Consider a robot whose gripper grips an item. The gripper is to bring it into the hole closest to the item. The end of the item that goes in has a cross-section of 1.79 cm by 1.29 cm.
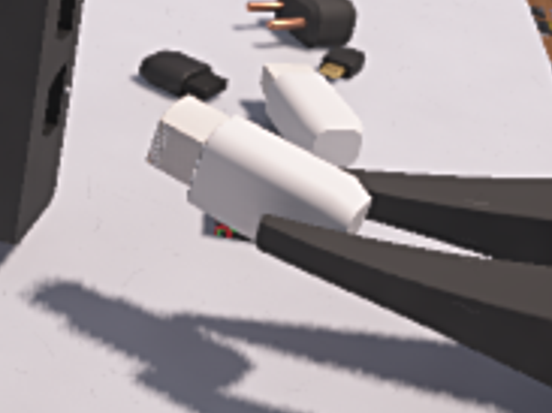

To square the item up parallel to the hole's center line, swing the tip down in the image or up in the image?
Down
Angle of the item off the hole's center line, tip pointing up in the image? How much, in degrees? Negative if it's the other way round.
14
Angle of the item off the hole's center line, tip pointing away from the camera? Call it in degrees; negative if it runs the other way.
11
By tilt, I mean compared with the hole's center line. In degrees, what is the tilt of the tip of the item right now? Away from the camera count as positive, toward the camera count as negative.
+11°
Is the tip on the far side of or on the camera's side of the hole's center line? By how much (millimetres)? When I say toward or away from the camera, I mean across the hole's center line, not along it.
Unclear from this view: probably between 9.0 mm to the camera's side and 4.0 mm to the far side. I'd look again from closer, or from another side.
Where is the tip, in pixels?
(165, 132)
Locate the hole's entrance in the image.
(54, 103)
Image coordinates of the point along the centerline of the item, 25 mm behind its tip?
(249, 179)
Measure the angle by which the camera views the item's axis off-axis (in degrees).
70
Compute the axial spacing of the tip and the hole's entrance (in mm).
29.7
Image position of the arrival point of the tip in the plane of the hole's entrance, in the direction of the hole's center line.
(53, 103)
